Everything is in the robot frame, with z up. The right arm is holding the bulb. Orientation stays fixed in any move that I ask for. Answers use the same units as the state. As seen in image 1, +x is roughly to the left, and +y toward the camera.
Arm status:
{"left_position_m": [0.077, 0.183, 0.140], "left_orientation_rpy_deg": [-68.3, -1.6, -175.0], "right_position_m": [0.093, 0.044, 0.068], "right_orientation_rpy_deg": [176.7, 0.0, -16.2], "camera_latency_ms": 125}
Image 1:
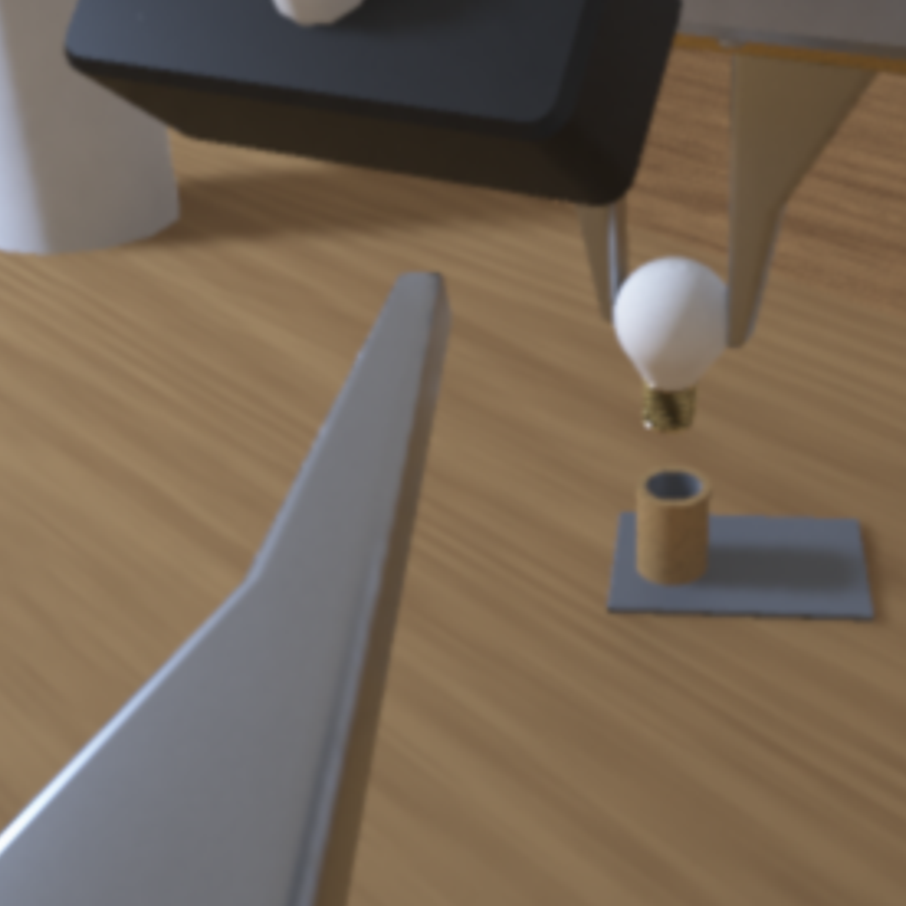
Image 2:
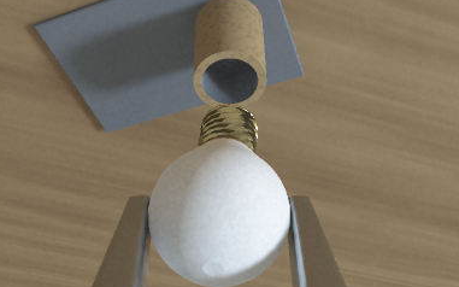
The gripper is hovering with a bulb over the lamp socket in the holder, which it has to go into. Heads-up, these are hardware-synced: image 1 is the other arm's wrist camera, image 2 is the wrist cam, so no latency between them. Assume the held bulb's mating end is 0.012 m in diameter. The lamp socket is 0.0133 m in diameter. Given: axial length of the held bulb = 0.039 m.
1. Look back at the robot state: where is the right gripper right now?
[0.093, 0.044, 0.068]
